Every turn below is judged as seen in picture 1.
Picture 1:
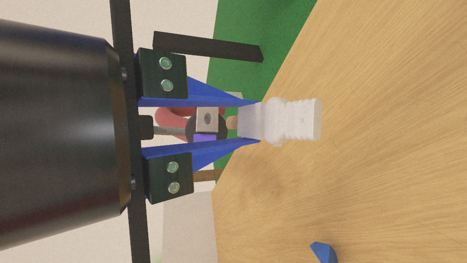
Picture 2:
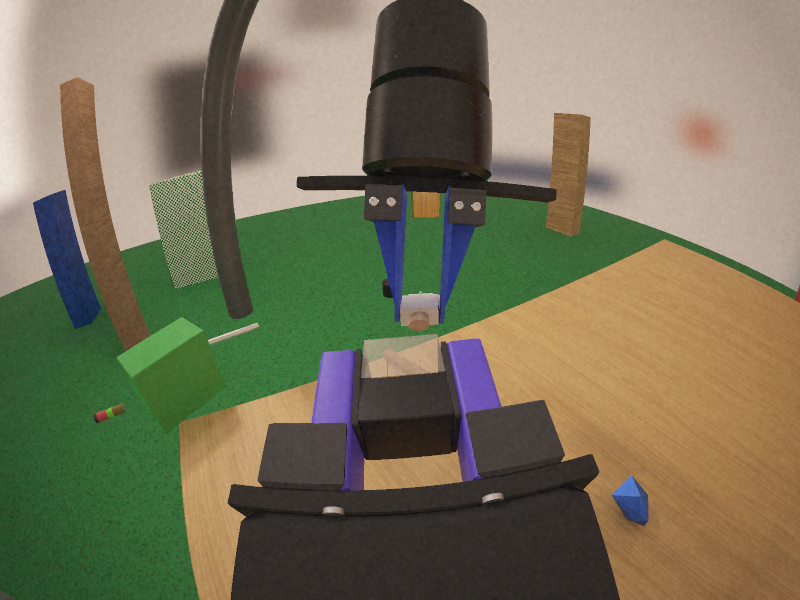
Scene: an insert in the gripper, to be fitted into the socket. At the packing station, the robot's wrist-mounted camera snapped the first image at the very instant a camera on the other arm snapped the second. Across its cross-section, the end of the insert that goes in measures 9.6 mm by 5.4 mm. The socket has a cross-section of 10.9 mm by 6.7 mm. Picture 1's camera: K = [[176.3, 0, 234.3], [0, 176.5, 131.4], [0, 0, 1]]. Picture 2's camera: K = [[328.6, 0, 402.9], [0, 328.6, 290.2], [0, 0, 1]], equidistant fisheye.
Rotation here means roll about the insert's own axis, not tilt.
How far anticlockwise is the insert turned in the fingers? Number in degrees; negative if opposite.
-6
